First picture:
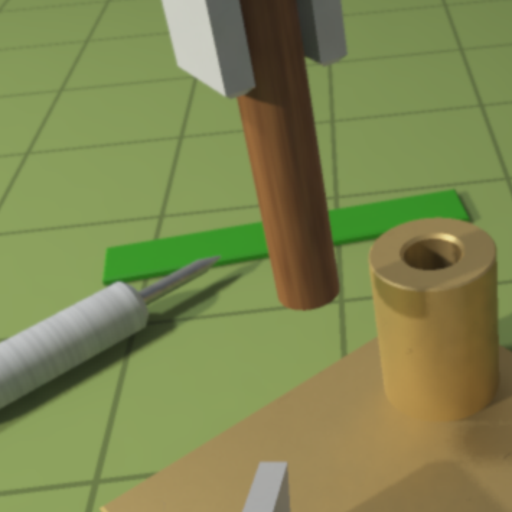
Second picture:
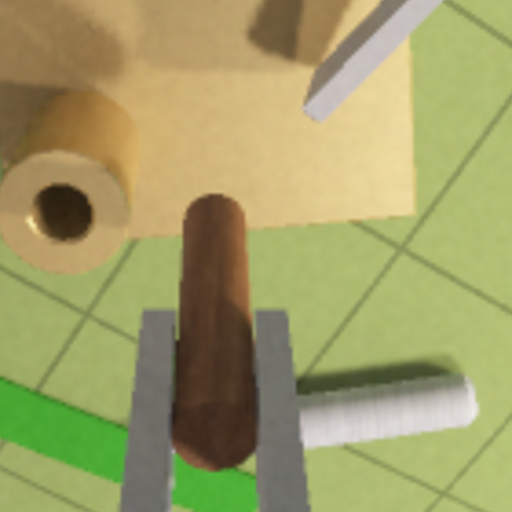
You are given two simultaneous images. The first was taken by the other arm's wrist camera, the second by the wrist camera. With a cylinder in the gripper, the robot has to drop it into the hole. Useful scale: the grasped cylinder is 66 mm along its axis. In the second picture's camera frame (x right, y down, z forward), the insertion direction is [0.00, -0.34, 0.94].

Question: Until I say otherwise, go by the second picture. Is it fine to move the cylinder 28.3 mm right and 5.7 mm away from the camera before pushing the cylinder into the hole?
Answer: No. That move goes the wrong way. Shift the cylinder 28.3 mm left and 5.7 mm away from the camera. Then guide it straight in.
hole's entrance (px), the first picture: [432, 251]
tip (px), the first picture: [308, 291]
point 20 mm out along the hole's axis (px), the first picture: [425, 162]
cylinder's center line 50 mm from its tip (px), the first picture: [260, 19]
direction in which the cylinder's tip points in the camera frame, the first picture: [0.06, 0.79, 0.61]
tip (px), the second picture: [214, 222]
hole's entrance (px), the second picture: [61, 214]
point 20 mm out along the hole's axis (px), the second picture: [46, 262]
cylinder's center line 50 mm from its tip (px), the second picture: [214, 370]
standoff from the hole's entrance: 5.2 mm
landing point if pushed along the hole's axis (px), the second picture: [214, 210]
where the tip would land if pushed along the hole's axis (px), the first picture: [312, 313]

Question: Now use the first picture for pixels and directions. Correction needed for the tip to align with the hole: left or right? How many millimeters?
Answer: right, 24.2 mm

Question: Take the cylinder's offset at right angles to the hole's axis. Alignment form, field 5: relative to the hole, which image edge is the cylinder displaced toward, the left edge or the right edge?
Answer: Left edge
